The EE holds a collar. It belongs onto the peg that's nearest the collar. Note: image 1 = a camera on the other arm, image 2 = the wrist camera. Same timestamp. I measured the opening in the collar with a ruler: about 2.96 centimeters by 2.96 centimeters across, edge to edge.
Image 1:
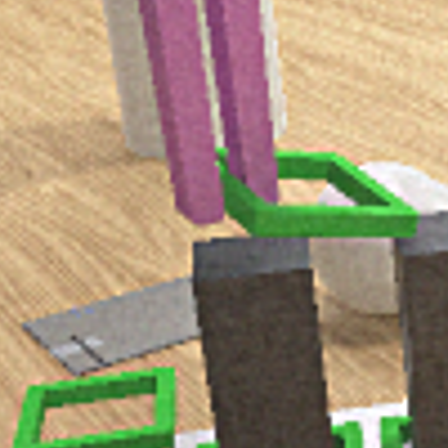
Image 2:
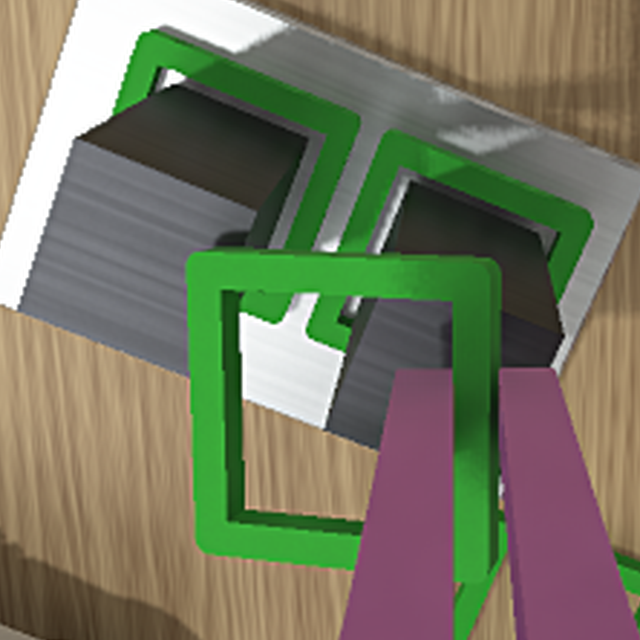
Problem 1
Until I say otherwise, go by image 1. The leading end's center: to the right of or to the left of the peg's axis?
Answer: right
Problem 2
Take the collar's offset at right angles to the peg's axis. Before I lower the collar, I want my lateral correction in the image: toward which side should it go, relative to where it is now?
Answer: The left.
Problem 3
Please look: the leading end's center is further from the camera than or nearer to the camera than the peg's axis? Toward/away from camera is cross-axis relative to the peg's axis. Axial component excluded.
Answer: further
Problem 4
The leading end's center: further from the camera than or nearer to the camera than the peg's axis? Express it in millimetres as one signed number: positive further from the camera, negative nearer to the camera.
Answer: 4
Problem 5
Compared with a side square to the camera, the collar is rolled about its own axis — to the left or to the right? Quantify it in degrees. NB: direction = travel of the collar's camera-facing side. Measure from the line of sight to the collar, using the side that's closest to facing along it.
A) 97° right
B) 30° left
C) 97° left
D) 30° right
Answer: D
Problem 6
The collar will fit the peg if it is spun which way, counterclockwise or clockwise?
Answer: clockwise
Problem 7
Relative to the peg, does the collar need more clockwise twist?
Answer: Yes.
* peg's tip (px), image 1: (251, 253)
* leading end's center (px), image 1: (296, 203)
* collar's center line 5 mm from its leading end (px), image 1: (300, 181)
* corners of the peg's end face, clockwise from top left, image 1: (193, 240), (306, 227), (312, 267), (191, 282)
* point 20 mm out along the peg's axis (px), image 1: (238, 163)
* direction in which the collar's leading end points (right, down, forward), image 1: [-0.24, 0.92, 0.30]
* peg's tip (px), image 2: (442, 383)
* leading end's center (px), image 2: (350, 405)
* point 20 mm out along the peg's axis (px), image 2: (440, 442)
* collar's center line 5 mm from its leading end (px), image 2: (336, 415)
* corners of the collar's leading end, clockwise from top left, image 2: (205, 246), (501, 257), (499, 569), (214, 539)
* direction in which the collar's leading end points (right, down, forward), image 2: [0.28, -0.16, 0.95]
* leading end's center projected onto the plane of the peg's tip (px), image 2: (356, 382)
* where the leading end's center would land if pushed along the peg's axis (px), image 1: (300, 240)
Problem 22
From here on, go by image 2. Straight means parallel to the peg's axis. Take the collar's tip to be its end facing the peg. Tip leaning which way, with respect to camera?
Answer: Away from the camera.
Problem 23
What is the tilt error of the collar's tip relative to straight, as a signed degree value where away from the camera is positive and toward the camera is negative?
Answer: +4°
